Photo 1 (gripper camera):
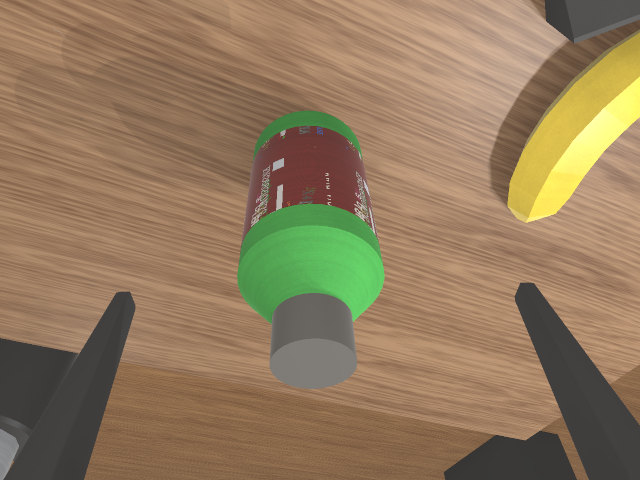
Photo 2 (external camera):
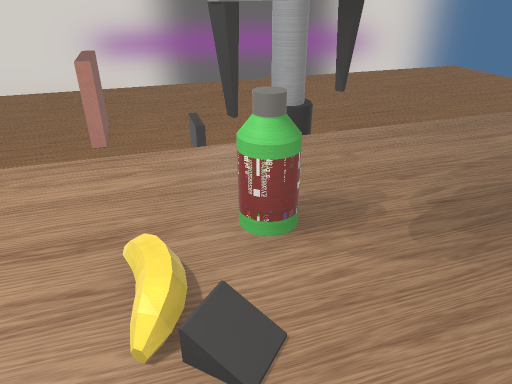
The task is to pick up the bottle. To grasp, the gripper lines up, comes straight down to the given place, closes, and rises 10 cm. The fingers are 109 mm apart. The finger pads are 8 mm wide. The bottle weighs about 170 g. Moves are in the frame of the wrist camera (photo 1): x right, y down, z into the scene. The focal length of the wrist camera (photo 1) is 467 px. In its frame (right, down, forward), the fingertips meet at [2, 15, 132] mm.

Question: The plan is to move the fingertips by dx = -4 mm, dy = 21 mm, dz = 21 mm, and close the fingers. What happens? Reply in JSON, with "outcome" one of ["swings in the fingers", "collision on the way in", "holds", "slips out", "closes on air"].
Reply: {"outcome": "holds"}
